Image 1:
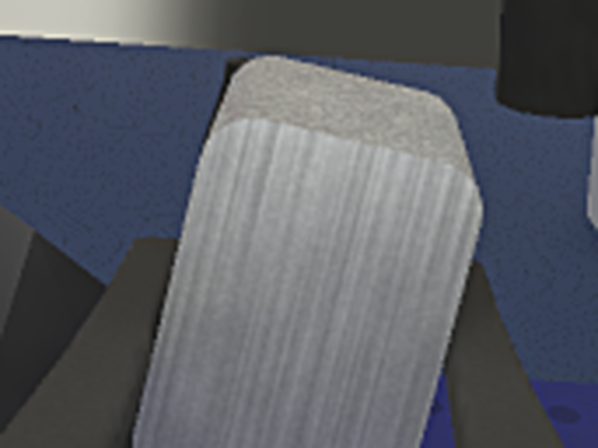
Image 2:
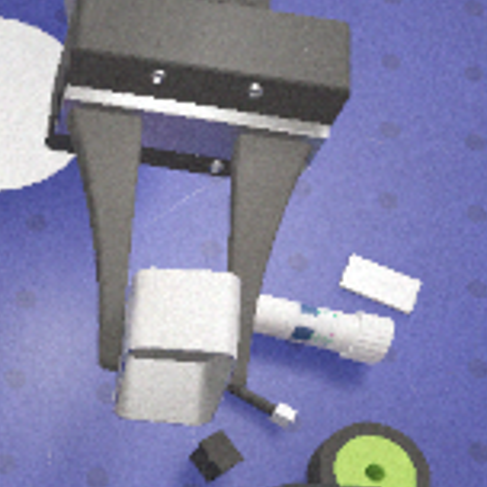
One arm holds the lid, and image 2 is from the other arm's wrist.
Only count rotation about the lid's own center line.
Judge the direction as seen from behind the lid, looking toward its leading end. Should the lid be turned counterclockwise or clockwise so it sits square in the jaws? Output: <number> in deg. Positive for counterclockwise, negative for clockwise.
9.6

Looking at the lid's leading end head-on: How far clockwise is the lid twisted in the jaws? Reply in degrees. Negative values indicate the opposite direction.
-9.6

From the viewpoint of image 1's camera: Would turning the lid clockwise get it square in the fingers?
no

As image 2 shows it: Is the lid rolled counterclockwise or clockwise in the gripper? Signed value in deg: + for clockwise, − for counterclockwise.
-9.6
